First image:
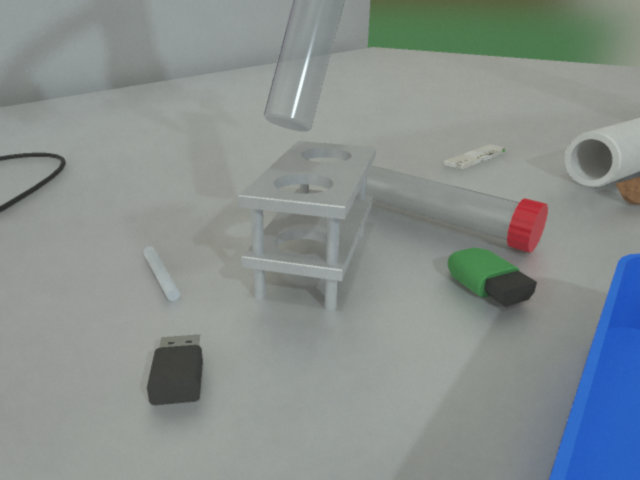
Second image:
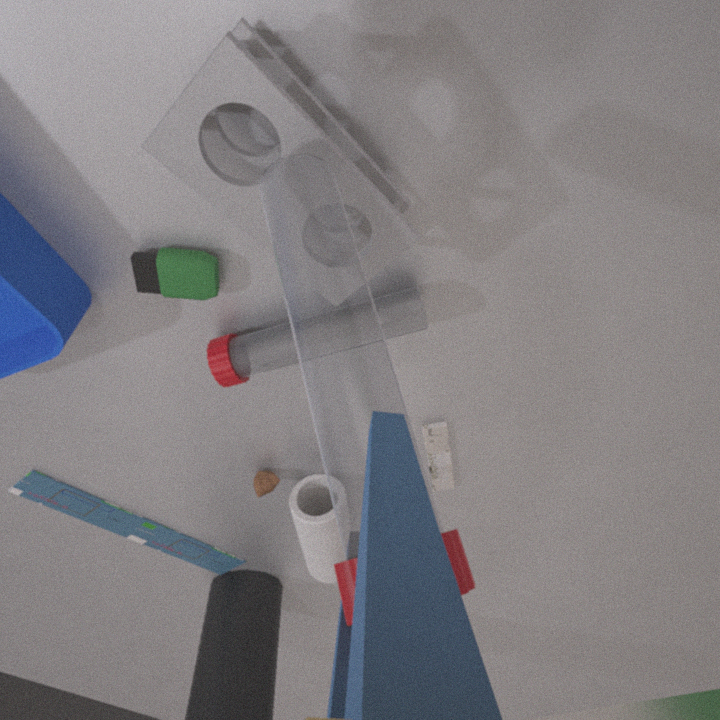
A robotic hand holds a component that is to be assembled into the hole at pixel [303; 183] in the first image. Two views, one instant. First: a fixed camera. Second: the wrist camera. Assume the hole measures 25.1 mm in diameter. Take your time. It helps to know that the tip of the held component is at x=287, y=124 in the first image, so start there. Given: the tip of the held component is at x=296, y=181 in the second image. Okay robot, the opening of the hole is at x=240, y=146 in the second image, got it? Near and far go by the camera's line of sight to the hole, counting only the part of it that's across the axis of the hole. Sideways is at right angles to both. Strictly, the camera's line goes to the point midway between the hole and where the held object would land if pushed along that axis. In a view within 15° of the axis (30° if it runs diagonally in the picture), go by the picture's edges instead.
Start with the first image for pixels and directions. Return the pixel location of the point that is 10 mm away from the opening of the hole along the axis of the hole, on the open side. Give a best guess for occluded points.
x=303, y=159

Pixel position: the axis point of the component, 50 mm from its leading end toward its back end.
x=316, y=11

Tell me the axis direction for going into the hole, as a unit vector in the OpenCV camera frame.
[-0.02, 0.90, 0.44]

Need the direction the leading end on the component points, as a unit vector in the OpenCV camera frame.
[-0.25, 0.97, 0.01]

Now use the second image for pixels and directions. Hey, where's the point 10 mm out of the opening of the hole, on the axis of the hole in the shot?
x=235, y=158

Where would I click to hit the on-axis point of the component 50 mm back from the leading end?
x=338, y=336

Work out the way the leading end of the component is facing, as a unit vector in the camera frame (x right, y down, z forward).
[-0.26, -0.90, 0.36]

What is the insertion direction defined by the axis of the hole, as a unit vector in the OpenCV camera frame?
[-0.05, -0.66, 0.75]

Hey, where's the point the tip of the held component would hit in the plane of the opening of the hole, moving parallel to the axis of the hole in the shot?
x=300, y=155

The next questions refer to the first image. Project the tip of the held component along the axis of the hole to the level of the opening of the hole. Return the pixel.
x=287, y=170

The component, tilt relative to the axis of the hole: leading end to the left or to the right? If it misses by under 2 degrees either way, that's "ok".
Left

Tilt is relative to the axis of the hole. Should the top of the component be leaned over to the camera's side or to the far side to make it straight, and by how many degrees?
To the camera's side, 25 degrees.

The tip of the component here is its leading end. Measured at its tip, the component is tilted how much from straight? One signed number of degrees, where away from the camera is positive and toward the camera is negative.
-25°

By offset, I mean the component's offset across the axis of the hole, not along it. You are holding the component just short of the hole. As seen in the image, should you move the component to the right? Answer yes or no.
Yes

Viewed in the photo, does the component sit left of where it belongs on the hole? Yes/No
Yes

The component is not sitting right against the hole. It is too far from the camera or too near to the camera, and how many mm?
Too far from the camera, by 17.0 mm.

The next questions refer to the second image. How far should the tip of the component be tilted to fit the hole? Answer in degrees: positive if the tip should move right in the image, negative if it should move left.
+21°

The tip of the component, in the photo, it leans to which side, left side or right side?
left
